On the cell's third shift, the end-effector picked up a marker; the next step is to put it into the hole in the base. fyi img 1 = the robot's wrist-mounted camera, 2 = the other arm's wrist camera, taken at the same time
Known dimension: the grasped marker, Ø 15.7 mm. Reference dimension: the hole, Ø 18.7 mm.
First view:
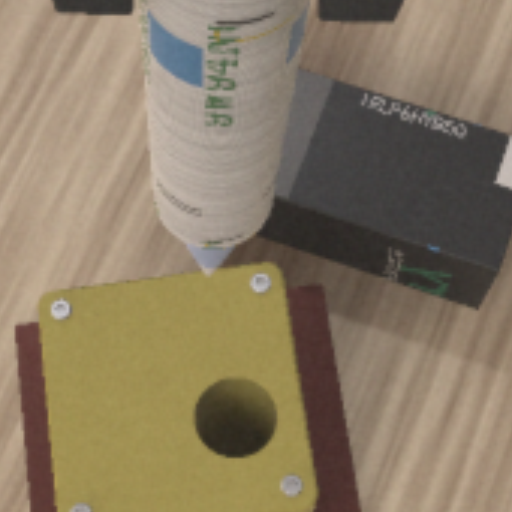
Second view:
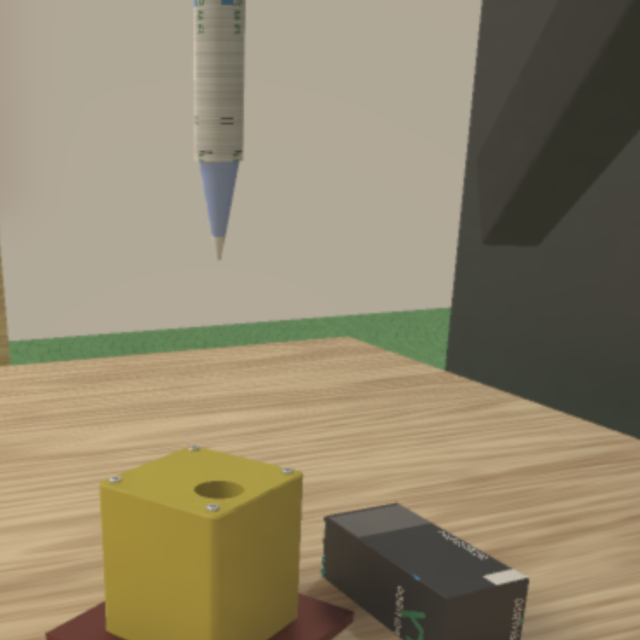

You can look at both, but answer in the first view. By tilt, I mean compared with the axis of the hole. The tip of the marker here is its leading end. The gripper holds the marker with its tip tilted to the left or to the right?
The tip is tilted to the left.

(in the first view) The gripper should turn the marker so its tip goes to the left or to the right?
So the tip goes to the right.

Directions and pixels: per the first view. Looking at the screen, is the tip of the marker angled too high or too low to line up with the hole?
Too high

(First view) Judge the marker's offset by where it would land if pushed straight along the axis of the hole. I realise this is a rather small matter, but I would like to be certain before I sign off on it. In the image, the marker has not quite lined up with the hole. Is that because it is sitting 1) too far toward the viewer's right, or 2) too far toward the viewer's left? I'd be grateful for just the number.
2

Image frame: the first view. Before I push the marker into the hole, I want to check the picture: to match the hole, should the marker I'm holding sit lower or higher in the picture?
lower
